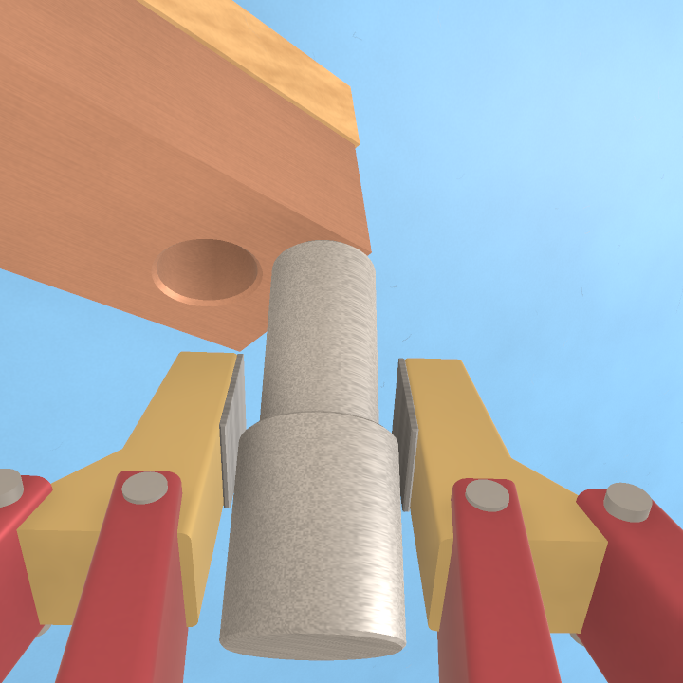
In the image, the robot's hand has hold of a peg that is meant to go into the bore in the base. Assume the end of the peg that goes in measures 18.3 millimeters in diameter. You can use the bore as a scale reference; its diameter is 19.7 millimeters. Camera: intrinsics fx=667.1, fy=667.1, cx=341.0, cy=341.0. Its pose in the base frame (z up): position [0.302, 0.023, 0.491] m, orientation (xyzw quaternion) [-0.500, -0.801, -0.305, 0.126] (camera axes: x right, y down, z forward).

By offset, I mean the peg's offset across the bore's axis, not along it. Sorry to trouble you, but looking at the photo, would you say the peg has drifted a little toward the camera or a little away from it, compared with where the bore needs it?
toward
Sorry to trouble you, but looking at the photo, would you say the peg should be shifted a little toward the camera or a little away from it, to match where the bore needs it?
away
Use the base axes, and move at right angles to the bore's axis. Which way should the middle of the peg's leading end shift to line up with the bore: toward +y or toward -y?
-y
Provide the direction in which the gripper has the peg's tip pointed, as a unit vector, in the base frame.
[-0.69, 0.07, -0.72]
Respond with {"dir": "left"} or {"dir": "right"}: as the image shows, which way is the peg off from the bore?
{"dir": "right"}
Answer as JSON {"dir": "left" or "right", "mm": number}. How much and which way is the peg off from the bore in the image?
{"dir": "right", "mm": 21.6}
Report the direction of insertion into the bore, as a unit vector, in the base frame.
[-0.64, -0.01, -0.77]
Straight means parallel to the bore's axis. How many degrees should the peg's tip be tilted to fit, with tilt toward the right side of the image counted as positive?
-6°
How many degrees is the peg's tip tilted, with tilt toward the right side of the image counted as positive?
6°
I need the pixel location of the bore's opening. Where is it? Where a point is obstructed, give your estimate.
(207, 275)
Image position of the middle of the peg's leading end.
(323, 269)
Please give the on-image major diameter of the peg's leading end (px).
90 px
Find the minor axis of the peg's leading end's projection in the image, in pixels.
56 px
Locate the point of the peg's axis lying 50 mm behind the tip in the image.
(315, 555)
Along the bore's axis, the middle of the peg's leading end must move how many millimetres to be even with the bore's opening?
9.8 mm
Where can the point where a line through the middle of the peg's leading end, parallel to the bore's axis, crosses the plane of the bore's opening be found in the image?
(319, 228)
